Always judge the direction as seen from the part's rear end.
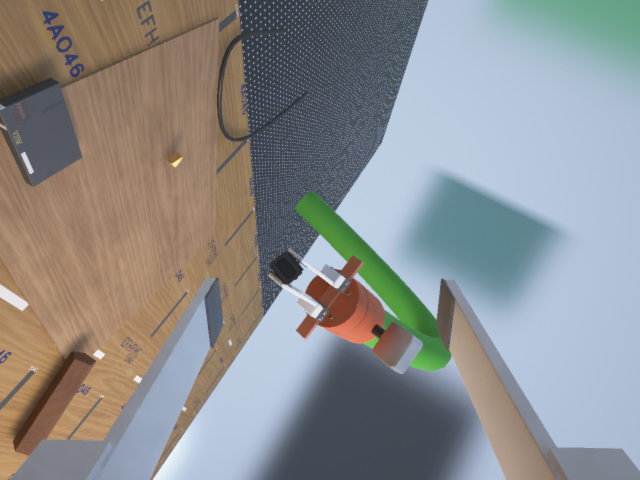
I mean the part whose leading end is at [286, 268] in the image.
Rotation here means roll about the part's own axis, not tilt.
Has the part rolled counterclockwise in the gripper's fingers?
yes
